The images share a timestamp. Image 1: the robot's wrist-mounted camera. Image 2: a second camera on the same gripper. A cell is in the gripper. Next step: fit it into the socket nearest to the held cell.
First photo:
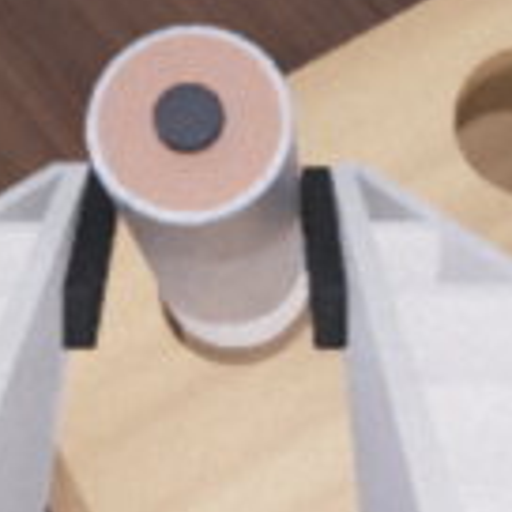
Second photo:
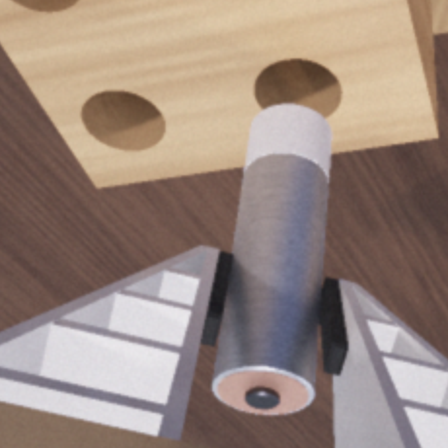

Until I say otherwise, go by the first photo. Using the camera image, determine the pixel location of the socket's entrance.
x=237, y=285

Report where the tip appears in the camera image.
x=236, y=273

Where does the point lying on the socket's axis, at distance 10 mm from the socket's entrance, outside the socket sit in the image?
x=230, y=268

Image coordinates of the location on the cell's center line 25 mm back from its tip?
x=216, y=209

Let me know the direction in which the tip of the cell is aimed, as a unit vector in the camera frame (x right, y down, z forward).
[0.04, 0.35, 0.93]

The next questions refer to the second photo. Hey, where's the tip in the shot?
x=291, y=131

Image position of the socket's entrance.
x=297, y=92

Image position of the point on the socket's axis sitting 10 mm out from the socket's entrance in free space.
x=294, y=131

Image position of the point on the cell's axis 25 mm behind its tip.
x=278, y=247

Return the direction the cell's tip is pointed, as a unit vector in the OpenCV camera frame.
[0.06, -0.77, 0.64]

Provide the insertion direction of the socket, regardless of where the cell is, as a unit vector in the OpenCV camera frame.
[0.05, -0.74, 0.67]

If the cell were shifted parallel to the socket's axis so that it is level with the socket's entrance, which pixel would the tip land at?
x=295, y=89

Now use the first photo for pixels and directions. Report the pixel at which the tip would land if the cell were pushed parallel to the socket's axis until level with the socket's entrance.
x=243, y=291

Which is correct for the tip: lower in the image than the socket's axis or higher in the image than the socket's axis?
lower

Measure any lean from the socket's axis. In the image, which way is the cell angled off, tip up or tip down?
Tip down

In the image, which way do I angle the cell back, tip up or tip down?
Tip up

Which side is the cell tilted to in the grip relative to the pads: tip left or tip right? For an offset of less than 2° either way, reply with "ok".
right

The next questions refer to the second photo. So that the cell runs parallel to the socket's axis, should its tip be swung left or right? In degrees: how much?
0°
